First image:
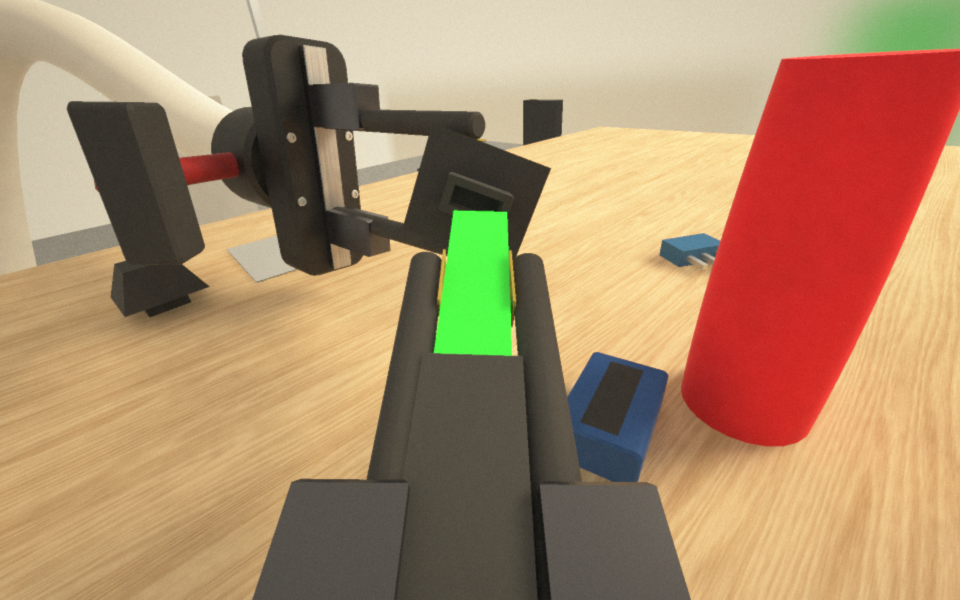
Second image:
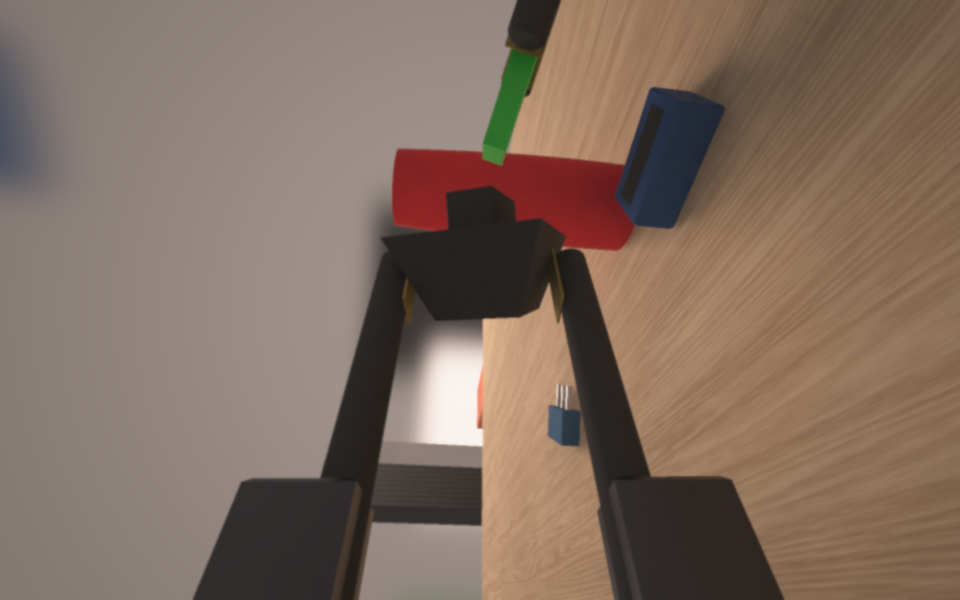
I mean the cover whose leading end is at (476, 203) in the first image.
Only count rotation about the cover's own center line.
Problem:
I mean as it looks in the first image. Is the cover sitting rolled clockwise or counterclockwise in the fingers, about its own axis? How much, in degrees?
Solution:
Clockwise, 18 degrees
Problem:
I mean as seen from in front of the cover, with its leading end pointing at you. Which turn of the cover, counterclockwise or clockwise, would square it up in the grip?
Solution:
Counterclockwise
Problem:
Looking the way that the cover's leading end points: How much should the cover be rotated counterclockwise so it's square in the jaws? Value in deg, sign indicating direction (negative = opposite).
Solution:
-18
